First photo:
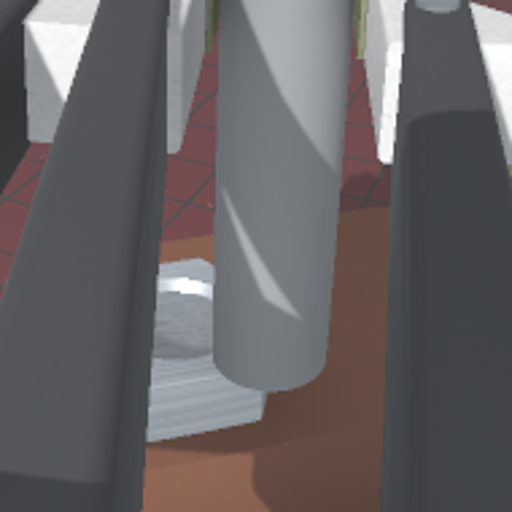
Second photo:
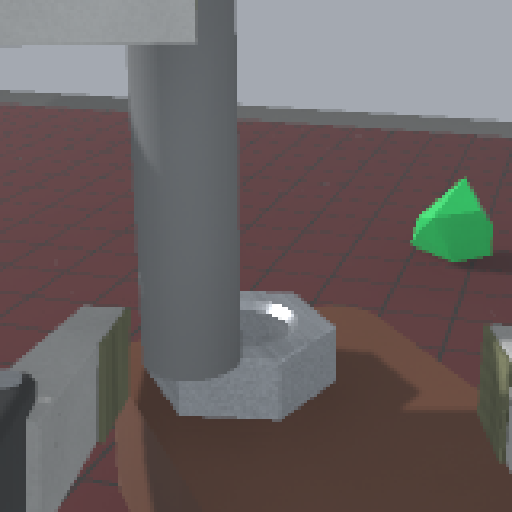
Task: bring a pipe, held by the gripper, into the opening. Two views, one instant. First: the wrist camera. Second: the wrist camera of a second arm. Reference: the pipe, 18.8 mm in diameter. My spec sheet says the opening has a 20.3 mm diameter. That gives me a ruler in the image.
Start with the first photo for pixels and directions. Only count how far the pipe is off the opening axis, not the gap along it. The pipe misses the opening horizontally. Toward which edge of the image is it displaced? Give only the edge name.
right
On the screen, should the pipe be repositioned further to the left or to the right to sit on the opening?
It should be repositioned further to the left.
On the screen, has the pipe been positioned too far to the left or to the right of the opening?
It has been positioned too far to the right.
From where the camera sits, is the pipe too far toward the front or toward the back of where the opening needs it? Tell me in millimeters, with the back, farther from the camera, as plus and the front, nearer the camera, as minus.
-10 mm
